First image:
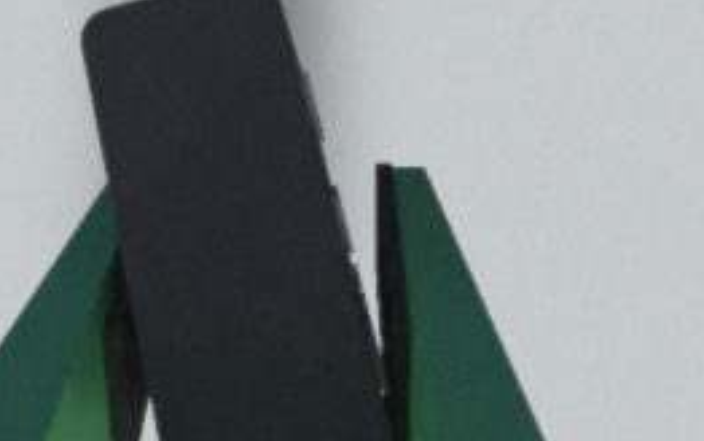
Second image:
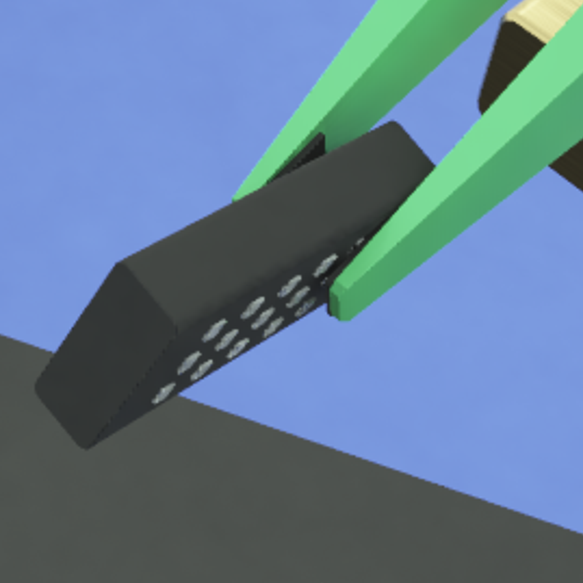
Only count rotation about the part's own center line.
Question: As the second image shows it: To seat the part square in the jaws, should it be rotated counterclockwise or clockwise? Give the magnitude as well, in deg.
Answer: Counterclockwise, 14°
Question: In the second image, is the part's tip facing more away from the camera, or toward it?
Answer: Toward
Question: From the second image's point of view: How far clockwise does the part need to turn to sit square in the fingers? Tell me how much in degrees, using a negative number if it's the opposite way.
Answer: -14
